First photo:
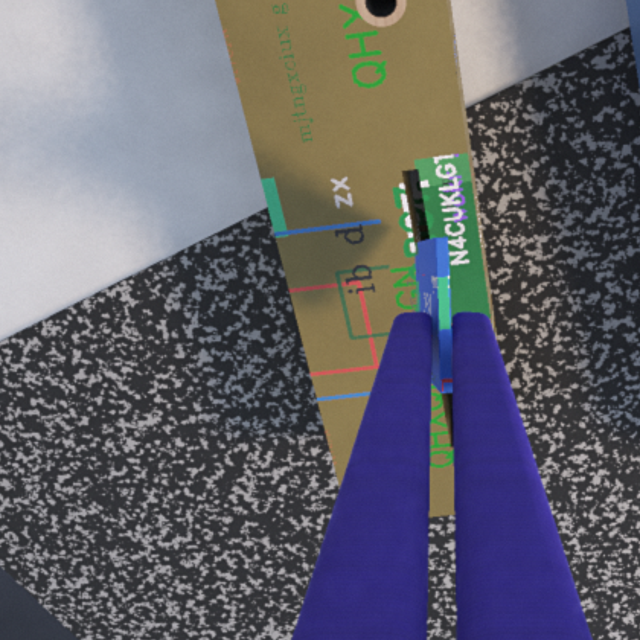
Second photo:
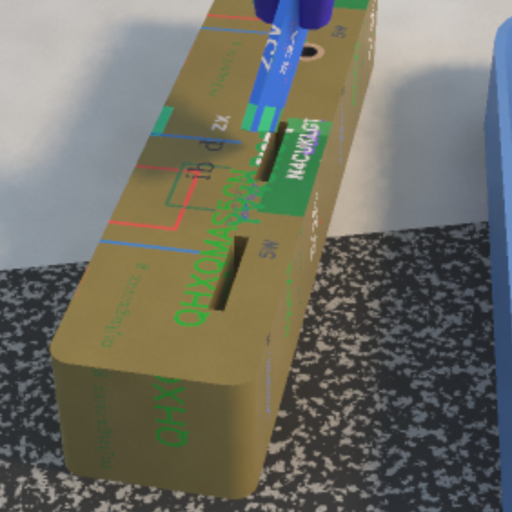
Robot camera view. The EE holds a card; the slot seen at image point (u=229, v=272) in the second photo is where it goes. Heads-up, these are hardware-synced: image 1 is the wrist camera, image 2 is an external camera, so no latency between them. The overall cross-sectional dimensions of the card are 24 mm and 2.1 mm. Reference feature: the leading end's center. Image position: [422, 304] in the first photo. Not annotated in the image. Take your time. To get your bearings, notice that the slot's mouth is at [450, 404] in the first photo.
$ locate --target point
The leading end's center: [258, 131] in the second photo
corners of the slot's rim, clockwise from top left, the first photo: [435, 360], [450, 358], [464, 445], [450, 447]
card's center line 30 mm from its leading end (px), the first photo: [442, 313]
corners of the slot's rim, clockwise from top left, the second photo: [234, 235], [249, 237], [223, 311], [207, 309]
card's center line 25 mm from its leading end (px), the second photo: [293, 18]
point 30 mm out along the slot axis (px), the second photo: [227, 148]
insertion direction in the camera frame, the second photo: [0.05, 0.75, 0.65]
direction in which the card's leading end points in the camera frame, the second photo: [-0.28, 0.93, 0.23]
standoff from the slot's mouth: 11.9 mm
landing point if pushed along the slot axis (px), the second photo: [258, 176]
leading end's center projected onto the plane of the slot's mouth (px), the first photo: [423, 271]
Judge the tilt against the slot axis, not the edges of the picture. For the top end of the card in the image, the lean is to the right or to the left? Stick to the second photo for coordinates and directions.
right
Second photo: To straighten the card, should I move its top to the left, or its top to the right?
Top to the left
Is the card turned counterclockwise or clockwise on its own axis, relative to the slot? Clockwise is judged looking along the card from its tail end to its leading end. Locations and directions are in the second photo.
clockwise
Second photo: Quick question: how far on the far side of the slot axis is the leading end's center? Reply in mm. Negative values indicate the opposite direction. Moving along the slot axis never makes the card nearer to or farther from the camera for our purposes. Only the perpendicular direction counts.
34.8
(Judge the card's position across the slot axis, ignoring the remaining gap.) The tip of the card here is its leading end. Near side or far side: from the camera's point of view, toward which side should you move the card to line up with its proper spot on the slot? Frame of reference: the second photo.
Near side
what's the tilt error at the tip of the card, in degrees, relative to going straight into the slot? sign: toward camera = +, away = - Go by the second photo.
+28.1°
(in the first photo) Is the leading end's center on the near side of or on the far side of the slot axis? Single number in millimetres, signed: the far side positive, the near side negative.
-34.8
